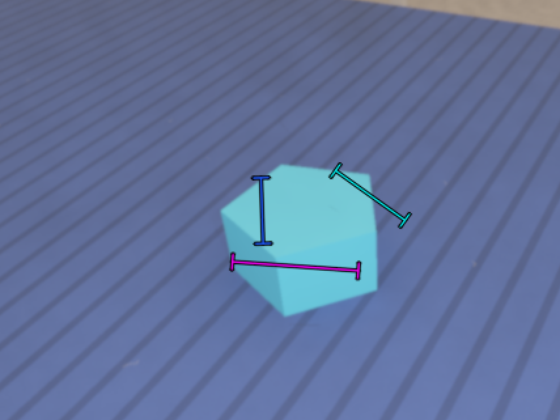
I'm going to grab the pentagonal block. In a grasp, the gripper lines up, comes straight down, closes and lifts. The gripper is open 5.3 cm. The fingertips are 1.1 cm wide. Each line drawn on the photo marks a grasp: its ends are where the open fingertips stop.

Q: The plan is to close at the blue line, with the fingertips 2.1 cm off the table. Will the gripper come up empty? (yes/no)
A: yes
